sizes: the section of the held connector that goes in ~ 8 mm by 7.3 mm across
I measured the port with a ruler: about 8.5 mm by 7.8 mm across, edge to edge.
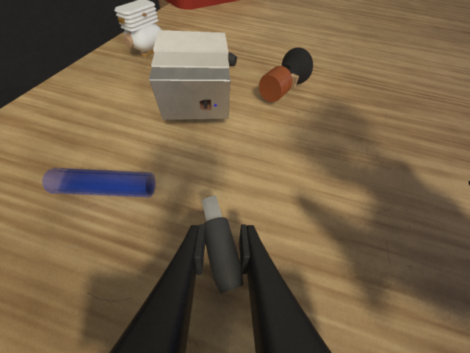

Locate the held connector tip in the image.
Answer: x=209, y=200

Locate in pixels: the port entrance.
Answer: x=205, y=105

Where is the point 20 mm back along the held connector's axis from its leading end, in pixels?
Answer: x=219, y=239

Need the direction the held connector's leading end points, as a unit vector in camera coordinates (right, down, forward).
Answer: [-0.30, -0.81, 0.50]

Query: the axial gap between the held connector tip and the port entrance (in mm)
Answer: 68.7

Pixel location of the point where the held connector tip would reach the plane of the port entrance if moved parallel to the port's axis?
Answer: x=206, y=111

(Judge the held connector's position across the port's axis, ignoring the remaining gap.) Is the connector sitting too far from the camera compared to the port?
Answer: Yes
